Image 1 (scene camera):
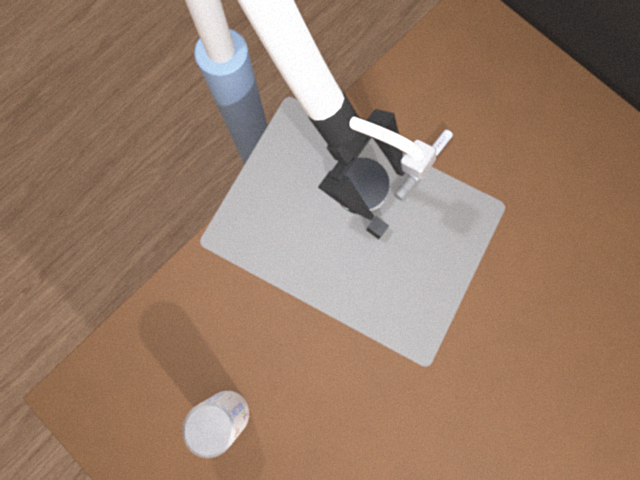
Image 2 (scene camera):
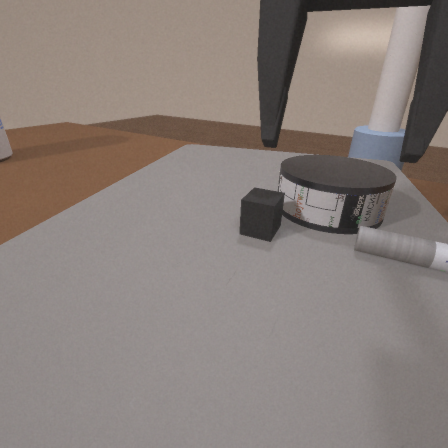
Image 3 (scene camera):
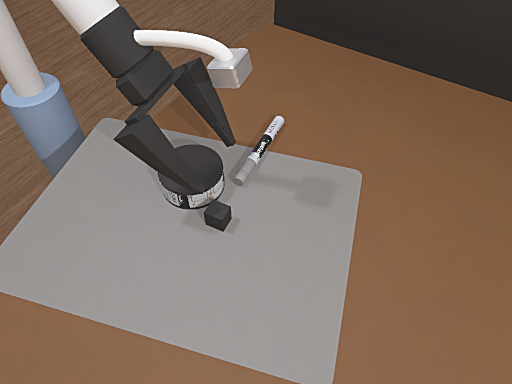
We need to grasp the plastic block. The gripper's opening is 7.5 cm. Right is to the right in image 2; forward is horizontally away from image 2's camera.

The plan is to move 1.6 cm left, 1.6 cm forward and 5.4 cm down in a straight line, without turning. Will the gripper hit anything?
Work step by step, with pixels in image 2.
Path of the gripper's tip: (334, 150) to (291, 215)
Height above the table: 5.8 cm to 0.4 cm
After 2.3 cm, a finger hits the can at (375, 187).
Answer: Yes
